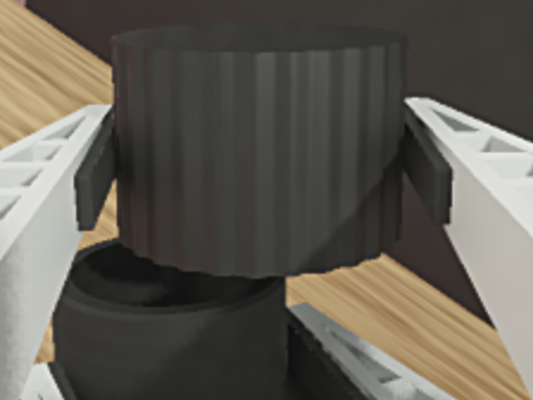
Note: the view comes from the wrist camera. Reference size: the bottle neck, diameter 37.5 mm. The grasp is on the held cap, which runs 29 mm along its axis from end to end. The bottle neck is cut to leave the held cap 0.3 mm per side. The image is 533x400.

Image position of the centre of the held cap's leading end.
(258, 227)
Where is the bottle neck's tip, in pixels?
(168, 267)
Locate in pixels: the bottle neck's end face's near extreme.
(163, 314)
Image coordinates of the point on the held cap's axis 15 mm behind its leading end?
(258, 130)
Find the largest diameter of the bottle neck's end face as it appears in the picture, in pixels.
228
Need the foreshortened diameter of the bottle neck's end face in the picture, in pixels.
83
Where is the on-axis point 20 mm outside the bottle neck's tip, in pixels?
(163, 144)
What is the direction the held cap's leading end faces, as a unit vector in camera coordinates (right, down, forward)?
[0.01, 0.98, 0.21]
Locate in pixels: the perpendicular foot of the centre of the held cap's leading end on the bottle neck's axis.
(166, 221)
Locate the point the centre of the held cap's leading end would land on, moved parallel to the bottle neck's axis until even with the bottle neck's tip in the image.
(259, 274)
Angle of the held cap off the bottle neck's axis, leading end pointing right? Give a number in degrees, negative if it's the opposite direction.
-1.0
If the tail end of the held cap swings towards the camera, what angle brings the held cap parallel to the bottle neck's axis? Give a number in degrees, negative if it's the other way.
0.8
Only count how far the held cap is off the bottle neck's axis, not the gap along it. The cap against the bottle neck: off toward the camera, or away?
toward the camera
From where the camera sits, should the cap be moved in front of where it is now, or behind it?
behind
